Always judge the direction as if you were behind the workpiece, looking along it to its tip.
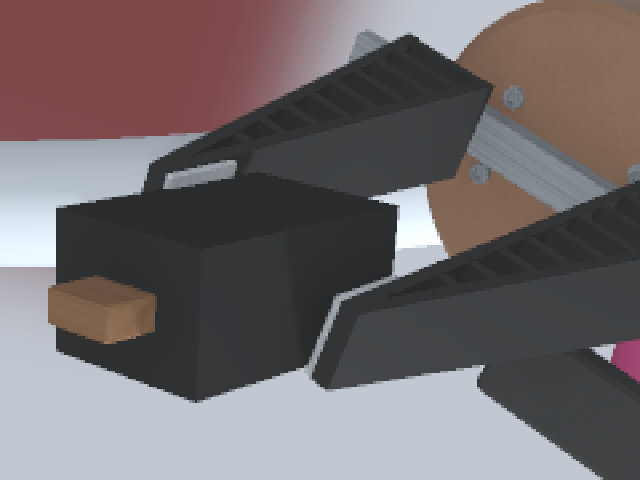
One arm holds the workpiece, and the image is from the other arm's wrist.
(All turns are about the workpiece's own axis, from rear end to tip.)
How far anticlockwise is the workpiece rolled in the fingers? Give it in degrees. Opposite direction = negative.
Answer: -20
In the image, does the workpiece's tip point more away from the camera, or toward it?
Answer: Toward
